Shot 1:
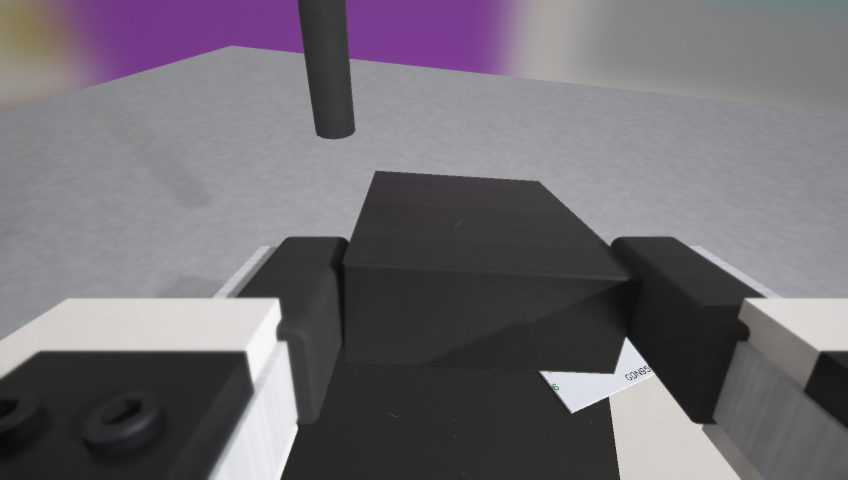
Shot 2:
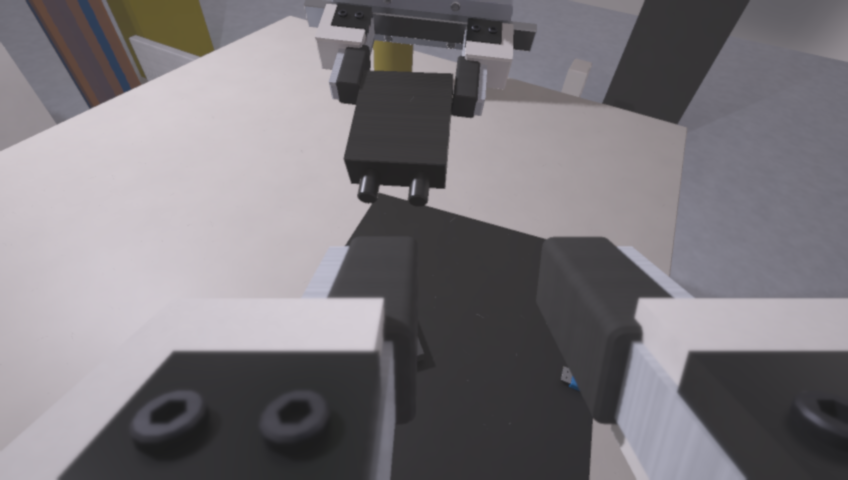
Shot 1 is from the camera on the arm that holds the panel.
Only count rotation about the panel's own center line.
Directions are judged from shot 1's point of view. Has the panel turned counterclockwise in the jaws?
no
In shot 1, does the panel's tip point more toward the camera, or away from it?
away
